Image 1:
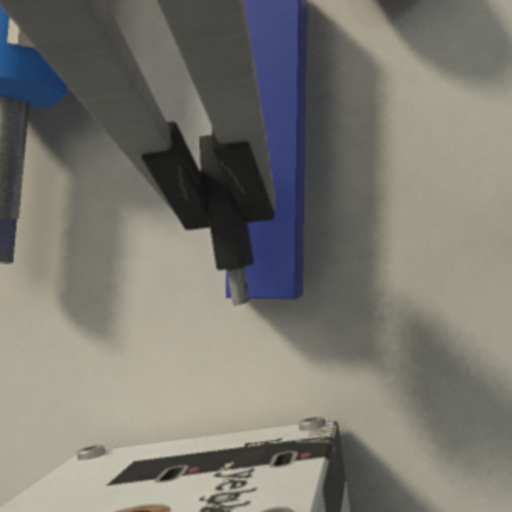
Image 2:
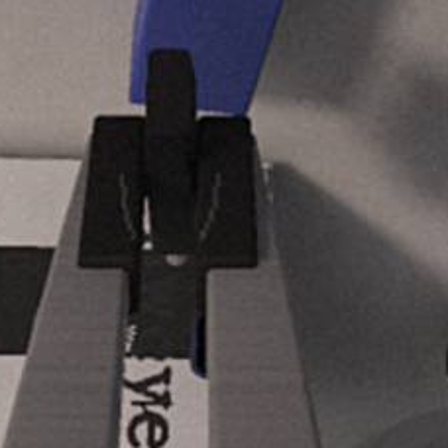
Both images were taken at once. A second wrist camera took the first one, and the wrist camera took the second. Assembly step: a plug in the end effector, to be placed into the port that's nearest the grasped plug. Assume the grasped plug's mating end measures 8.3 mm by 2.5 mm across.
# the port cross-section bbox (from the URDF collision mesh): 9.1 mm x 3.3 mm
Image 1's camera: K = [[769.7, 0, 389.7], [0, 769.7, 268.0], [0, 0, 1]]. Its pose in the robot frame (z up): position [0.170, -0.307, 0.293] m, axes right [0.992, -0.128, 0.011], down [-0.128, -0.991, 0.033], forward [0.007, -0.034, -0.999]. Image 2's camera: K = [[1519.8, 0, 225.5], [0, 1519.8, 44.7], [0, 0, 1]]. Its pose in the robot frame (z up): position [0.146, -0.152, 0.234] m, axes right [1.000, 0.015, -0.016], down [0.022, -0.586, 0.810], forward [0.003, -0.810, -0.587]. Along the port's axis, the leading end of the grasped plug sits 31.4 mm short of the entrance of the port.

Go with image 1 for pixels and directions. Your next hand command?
Move the plug 3.9 mm right. Then push it straight in.
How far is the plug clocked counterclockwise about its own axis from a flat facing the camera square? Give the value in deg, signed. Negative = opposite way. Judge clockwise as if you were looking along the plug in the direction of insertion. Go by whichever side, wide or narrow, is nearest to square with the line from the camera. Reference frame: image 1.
-9
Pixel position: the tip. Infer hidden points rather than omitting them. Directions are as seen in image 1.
[241, 303]
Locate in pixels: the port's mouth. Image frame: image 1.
[283, 459]
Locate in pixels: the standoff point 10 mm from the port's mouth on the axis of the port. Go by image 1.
[276, 409]
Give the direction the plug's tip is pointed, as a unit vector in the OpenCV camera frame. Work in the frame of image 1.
[0.14, 0.99, 0.05]
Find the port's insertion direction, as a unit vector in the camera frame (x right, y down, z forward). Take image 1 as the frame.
[0.13, 0.99, 0.03]
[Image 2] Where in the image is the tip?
[177, 235]
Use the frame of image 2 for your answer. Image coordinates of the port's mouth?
[208, 343]
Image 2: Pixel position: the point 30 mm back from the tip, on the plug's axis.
[169, 101]
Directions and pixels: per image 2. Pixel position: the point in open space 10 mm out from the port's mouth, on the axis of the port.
[208, 311]
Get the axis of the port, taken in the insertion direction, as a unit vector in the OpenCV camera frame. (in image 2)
[-0.02, 0.59, 0.81]
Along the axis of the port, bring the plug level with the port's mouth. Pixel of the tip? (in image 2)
[179, 345]
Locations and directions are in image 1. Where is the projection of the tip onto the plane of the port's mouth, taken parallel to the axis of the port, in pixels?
[263, 462]
